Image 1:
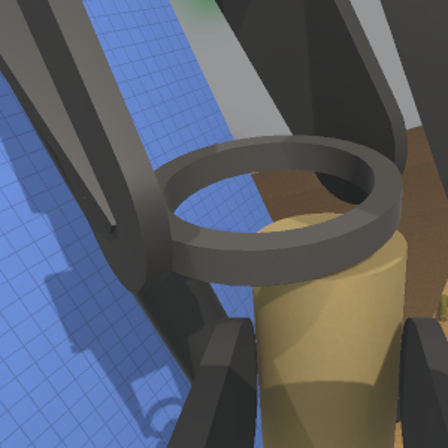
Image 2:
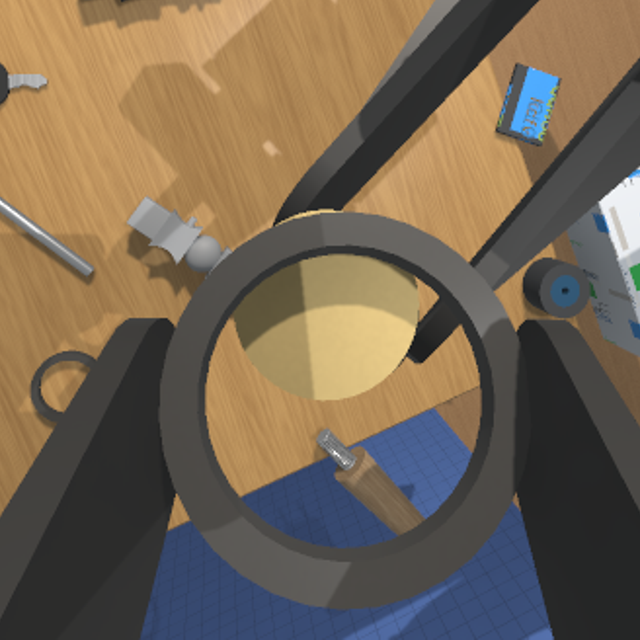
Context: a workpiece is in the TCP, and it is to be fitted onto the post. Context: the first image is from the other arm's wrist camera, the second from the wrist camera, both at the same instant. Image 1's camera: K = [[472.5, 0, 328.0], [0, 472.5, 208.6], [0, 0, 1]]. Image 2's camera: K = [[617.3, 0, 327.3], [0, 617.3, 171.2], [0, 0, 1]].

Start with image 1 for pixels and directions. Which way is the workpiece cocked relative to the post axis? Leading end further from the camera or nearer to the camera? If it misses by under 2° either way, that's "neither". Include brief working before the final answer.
If it were straight, the workpiece would be seen about 69° from end-on
It's seen about 62° from end-on
Its tail end leans 69 - 62 = 7° nearer to the camera, so its leading end points further from the camera
Answer: further
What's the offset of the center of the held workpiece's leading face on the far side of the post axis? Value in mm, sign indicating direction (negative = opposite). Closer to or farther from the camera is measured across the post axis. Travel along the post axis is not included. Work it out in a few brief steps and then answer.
Leading end at [273, 209], post at [328, 241]
Gap along the axis ≈ 2.6 mm
Pushed straight on, it lands at [274, 225]
Its miss has a component of 16.9 px further from the camera
Scale that way ≈ 2.75 px/mm
Offset = 16.9 / 2.75 = 6.1 mm
Answer: 6.1
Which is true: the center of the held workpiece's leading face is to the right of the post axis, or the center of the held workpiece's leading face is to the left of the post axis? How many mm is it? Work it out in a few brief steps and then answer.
Leading end at [273, 209], post at [328, 241]
Gap along the axis ≈ 2.6 mm
Pushed straight on, it lands at [274, 225]
Its miss has a component of 53.4 px to the left
Scale that way ≈ 6.83 px/mm
Offset = 53.4 / 6.83 = 7.8 mm
Answer: left, 7.8 mm
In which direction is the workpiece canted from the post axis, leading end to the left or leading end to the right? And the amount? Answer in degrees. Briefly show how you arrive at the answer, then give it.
Leading end at [273, 209]
10 mm back along its center line: [268, 147]
If it were straight, that would be at [271, 144]
The difference has a component of 2.6 px to the left
At about 7.11 px/mm, that's 2.6 / 7.11 = 0.4 mm
Its tail end leans asin(0.4 / 10) = 2° that way, so its leading end points to the right
Answer: right, 2°
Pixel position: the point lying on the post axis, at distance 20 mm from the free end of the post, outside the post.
[328, 96]
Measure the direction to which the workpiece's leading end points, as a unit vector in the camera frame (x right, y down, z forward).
[0.03, 0.88, 0.47]
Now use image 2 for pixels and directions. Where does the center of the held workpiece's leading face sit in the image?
[344, 390]
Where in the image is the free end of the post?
[324, 301]
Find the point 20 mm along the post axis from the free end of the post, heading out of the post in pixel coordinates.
[305, 291]
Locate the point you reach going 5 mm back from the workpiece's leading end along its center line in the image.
[346, 391]
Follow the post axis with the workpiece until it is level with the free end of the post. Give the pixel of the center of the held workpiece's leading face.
[345, 388]
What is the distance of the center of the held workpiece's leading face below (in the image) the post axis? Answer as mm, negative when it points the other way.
9.7
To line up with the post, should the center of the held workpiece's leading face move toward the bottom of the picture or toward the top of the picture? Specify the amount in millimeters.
up, 9.7 mm
